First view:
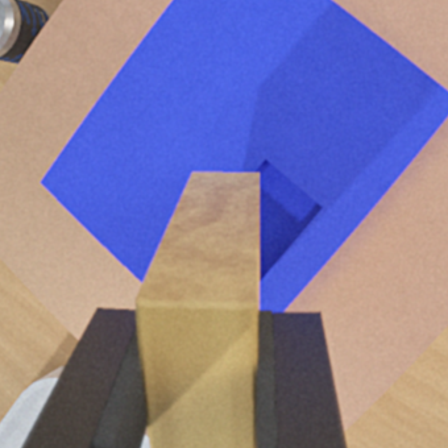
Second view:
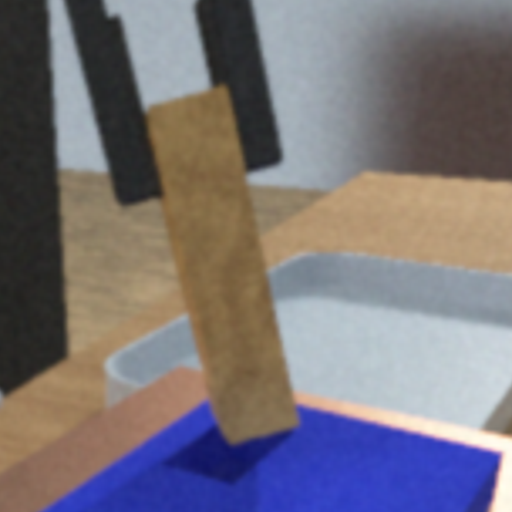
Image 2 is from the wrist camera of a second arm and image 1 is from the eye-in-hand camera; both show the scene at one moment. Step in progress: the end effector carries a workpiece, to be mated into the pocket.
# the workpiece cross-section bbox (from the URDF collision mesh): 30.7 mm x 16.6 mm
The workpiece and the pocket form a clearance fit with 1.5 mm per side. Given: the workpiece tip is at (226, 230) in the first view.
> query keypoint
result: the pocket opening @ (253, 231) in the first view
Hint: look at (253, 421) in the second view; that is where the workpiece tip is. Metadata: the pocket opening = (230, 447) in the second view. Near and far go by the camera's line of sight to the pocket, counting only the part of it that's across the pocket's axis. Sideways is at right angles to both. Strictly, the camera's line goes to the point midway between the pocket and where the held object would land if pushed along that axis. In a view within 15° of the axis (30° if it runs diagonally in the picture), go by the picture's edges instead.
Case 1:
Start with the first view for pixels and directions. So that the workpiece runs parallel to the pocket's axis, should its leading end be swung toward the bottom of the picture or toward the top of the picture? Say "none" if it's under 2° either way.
down
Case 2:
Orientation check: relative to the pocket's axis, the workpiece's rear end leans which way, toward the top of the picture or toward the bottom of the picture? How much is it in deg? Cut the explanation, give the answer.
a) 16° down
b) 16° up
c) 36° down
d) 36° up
a
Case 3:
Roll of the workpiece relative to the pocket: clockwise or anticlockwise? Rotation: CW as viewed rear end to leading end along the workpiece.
anticlockwise
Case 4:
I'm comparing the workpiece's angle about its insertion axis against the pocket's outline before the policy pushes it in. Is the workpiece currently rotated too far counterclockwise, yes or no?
Yes.
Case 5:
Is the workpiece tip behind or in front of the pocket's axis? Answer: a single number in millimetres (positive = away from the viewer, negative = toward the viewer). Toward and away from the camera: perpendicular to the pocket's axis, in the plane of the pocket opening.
4.0
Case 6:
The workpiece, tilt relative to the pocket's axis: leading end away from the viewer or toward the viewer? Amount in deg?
6° away
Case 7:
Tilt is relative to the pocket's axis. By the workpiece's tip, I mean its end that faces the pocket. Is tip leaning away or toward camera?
away
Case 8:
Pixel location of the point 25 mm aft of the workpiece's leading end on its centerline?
(220, 268)
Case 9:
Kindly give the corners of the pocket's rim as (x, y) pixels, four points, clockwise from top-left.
(265, 158), (323, 207), (242, 302), (188, 253)
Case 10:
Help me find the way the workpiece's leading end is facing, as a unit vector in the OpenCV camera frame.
[-0.02, -0.16, 0.99]
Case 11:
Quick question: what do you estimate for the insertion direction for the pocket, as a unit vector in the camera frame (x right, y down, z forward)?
[0.21, 0.04, 0.98]
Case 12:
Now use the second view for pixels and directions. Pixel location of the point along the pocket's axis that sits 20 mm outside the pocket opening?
(233, 370)
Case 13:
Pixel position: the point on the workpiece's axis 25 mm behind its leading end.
(230, 320)
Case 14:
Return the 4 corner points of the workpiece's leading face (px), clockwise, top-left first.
(215, 415), (272, 400), (297, 427), (232, 445)
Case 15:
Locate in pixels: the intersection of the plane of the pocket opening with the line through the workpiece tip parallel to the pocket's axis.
(252, 447)
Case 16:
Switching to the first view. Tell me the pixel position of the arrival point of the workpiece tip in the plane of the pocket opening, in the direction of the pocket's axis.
(234, 226)
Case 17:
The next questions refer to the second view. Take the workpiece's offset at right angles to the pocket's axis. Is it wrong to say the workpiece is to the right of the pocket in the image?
No
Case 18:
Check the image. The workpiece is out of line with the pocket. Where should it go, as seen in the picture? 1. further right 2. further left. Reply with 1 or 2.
2
